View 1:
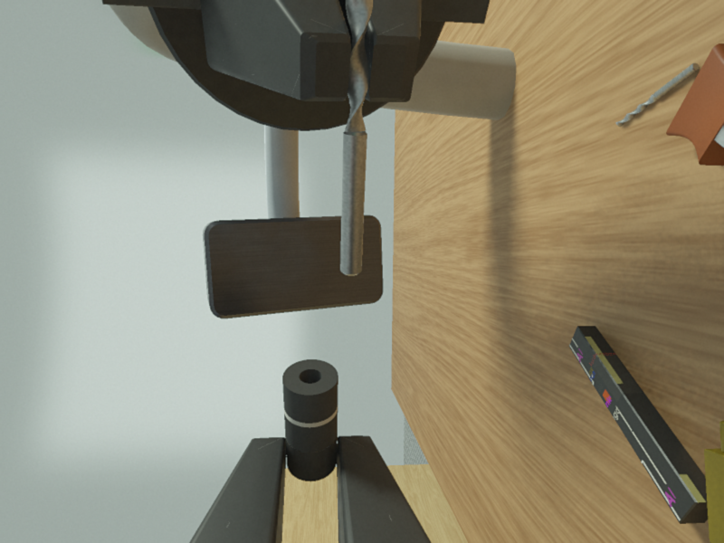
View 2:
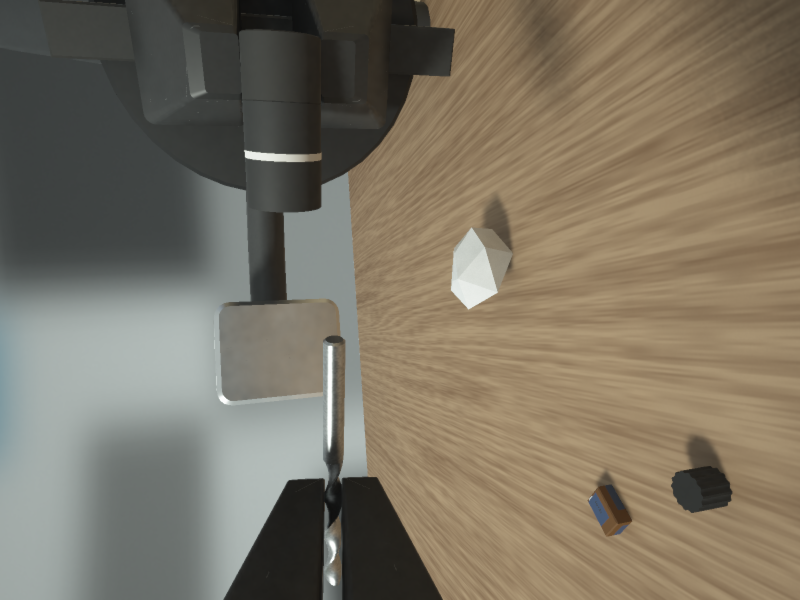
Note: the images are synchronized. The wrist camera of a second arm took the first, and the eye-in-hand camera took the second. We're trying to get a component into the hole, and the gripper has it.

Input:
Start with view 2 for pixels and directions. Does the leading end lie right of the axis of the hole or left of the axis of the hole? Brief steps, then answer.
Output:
Leading end at (334, 339), hole at (284, 205)
Gap along the axis ≈ 22.9 mm
Pushed straight in, it lands at (335, 207)
Its miss has a component of 50.6 px right
Scale that way ≈ 6.44 px/mm
Offset = 50.6 / 6.44 = 7.9 mm
Final answer: right

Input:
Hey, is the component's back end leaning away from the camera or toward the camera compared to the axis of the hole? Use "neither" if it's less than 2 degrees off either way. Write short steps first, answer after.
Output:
Leading end at (334, 339)
50 mm back along its center line: (332, 556)
If it were straight, that would be at (332, 559)
The difference has a component of 3.5 px away from the camera
At about 3.9 px/mm, that's 3.5 / 3.9 = 0.9 mm
Its back end leans asin(0.9 / 50) = 1° that way, so its leading end points toward the camera
Final answer: neither
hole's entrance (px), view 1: (310, 376)
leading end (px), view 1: (350, 271)
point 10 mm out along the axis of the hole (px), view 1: (309, 334)
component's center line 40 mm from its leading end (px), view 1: (358, 28)
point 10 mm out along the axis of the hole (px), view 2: (286, 266)
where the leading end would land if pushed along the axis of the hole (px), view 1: (348, 370)
